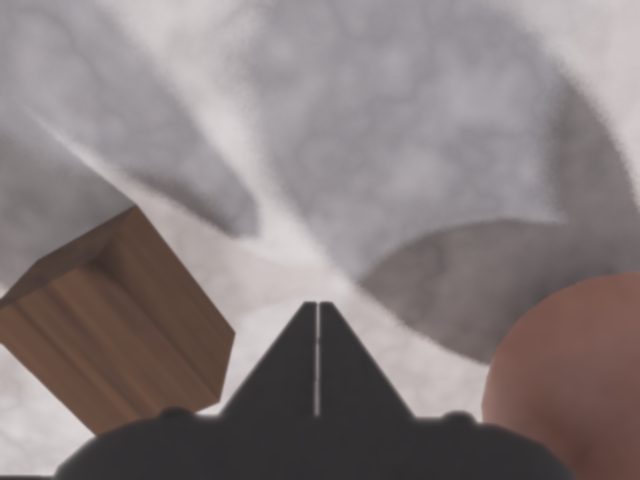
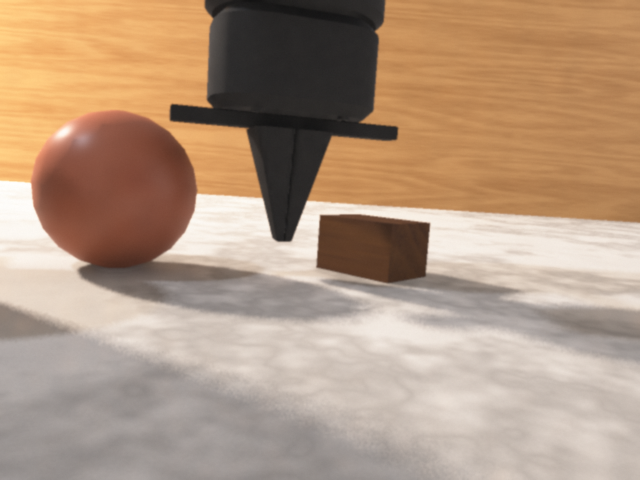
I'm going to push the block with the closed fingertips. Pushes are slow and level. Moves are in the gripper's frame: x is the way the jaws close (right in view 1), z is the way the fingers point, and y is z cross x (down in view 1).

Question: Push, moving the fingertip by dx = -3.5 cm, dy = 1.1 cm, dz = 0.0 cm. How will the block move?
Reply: It slides, and turns clockwise by about 35° (seen from above).

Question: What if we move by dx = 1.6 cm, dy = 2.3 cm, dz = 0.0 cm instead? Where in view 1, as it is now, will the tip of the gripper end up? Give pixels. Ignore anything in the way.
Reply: (383, 398)

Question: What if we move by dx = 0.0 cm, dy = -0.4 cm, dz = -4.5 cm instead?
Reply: (316, 476)

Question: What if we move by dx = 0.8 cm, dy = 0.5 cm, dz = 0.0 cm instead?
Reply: (353, 335)

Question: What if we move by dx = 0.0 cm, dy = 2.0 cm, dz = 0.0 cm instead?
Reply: (317, 386)

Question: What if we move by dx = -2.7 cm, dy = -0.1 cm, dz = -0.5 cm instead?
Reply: (188, 323)

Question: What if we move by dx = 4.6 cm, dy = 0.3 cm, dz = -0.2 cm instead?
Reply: (527, 335)
